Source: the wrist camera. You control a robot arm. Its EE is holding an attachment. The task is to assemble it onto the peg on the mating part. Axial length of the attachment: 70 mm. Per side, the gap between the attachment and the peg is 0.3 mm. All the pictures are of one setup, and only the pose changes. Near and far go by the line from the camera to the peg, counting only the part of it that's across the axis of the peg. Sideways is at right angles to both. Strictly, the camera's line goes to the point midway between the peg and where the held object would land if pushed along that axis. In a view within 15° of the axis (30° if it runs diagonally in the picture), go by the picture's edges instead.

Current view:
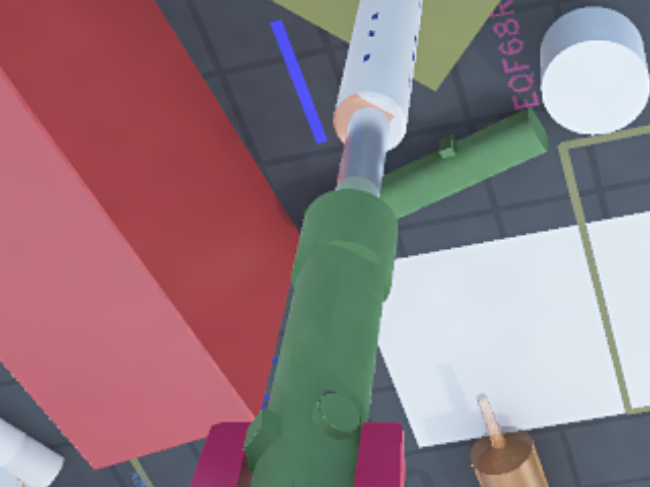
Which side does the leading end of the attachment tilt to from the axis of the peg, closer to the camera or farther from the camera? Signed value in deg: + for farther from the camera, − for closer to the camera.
0

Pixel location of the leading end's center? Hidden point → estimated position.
[351, 226]

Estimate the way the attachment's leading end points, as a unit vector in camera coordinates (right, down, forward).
[0.00, -0.58, 0.82]

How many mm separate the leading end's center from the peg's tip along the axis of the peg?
8 mm

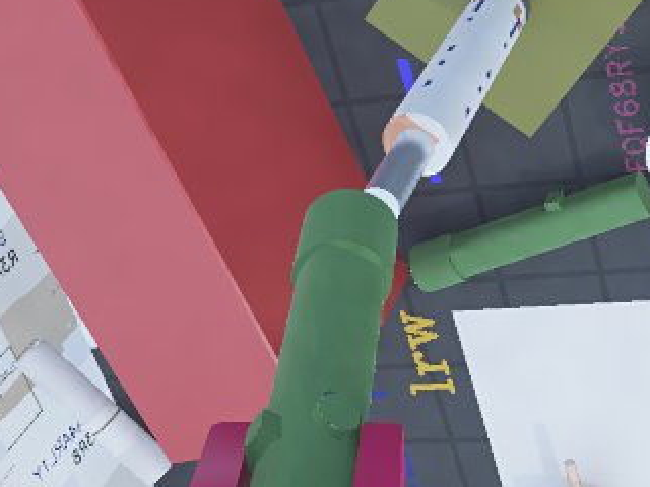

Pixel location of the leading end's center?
[351, 226]

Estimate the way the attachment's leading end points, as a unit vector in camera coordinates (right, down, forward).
[0.00, -0.58, 0.82]

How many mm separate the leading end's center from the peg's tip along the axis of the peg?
11 mm

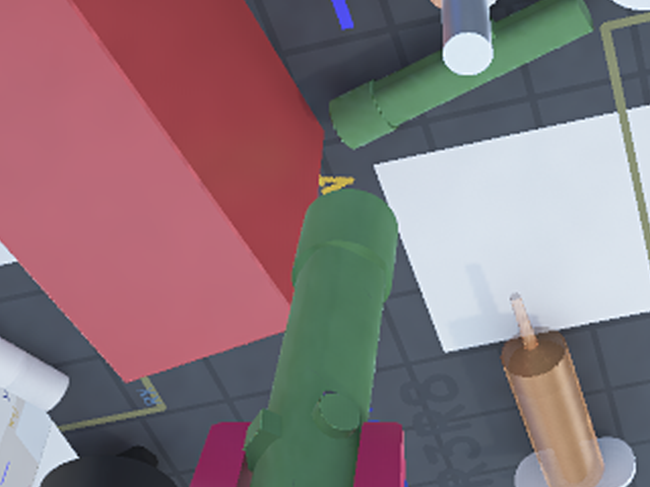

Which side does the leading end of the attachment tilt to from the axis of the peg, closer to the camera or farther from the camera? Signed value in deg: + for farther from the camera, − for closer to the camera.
4

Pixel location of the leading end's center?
[351, 226]

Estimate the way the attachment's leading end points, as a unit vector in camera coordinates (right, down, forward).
[0.00, -0.58, 0.82]

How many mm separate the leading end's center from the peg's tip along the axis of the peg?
3 mm

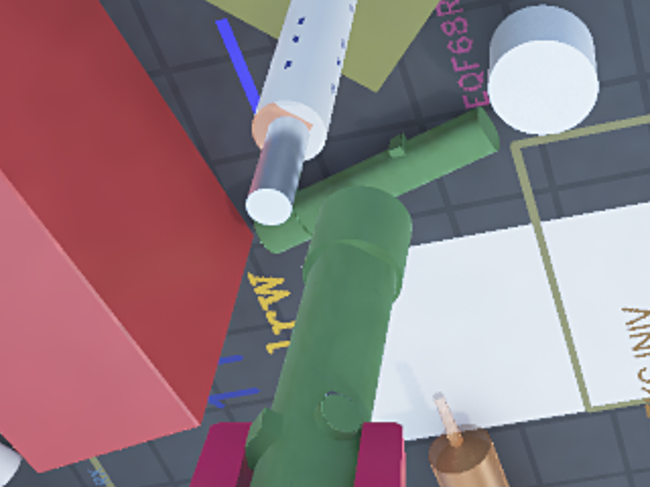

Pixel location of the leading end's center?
[365, 223]

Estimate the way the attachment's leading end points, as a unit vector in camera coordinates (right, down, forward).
[0.04, -0.59, 0.81]

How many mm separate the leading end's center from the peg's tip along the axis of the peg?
5 mm

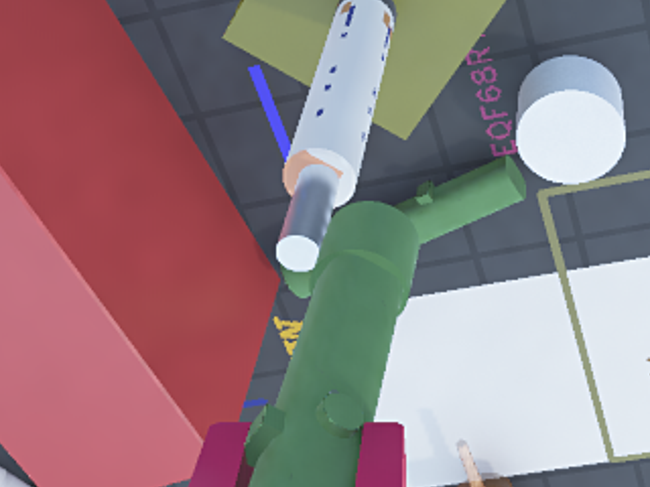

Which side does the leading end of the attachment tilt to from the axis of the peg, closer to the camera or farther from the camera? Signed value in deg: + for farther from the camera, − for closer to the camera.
1

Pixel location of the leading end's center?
[373, 239]

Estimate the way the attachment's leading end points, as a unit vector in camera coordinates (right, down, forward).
[0.06, -0.53, 0.85]

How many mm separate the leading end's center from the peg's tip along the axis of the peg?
2 mm

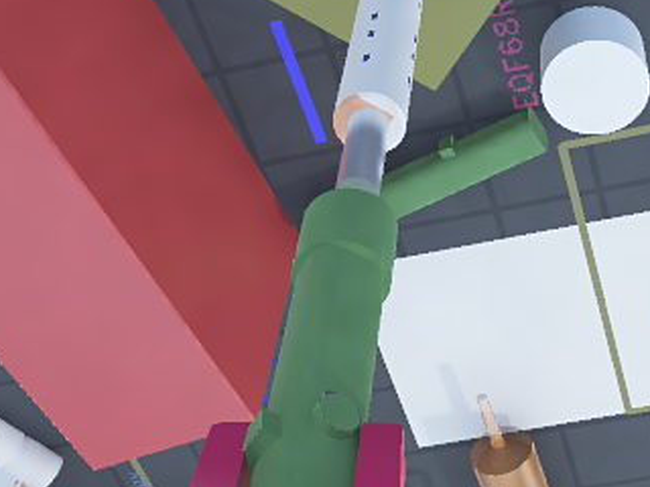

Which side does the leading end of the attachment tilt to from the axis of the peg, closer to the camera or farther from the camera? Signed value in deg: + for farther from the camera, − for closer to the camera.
0

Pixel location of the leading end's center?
[351, 225]

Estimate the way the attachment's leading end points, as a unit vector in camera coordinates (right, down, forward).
[0.00, -0.58, 0.82]

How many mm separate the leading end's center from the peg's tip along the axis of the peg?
8 mm

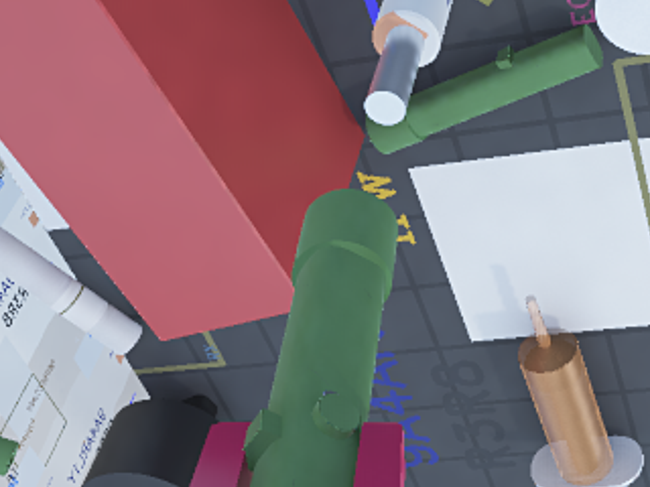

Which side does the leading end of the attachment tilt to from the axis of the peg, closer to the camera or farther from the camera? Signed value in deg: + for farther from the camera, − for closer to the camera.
6

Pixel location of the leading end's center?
[351, 226]

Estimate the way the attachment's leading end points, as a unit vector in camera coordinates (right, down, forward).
[0.00, -0.58, 0.82]

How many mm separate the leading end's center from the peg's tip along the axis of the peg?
28 mm

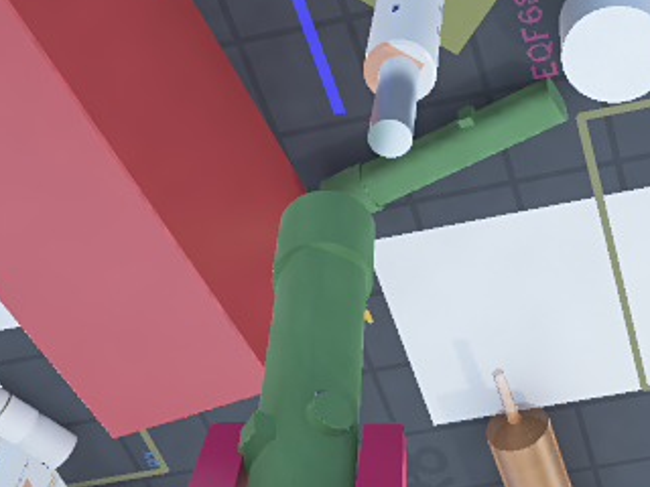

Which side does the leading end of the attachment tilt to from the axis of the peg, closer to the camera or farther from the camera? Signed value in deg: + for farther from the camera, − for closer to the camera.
1

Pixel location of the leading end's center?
[327, 228]

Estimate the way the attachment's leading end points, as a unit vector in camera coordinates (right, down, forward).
[-0.06, -0.57, 0.82]

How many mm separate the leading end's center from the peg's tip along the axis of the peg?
12 mm
